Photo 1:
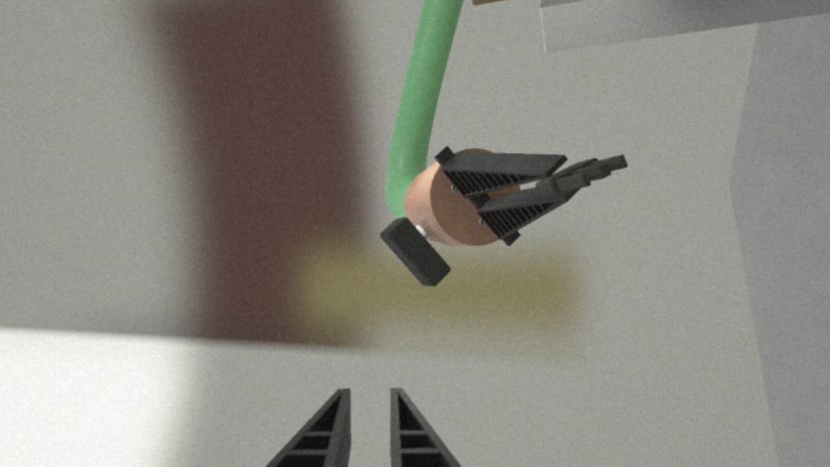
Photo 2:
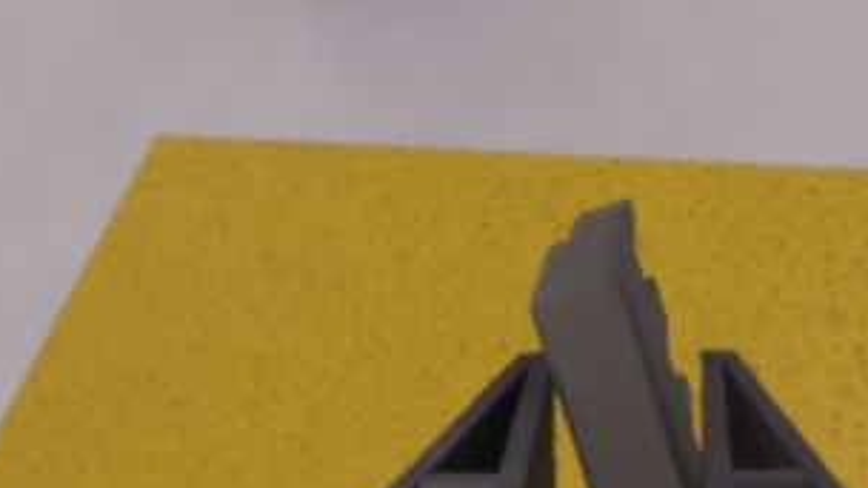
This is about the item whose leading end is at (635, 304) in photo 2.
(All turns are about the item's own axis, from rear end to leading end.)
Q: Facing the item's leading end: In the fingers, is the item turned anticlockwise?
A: no

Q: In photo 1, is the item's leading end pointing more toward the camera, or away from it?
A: toward
